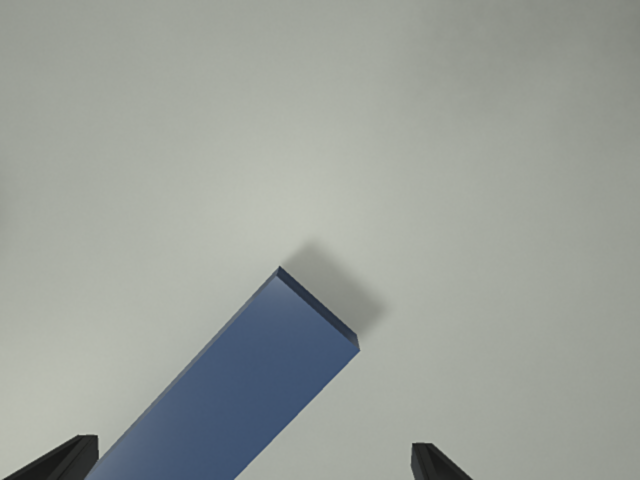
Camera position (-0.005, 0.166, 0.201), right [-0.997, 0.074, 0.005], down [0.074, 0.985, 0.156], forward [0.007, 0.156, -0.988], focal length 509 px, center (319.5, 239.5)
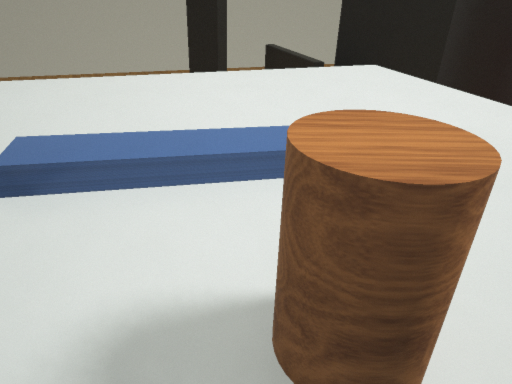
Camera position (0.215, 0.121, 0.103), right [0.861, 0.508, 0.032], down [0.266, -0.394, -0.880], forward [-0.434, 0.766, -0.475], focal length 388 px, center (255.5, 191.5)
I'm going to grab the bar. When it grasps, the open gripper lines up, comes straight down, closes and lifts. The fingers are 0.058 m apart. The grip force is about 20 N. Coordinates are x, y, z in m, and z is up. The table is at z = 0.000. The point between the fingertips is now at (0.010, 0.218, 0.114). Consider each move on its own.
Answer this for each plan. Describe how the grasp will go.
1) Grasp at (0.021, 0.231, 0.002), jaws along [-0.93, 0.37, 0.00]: A finger hits the bar on the way in.
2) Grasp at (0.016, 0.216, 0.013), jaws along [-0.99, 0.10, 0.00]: It slips out as the fingers close.
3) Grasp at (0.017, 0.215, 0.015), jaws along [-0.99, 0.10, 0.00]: It slips out as the fingers close.
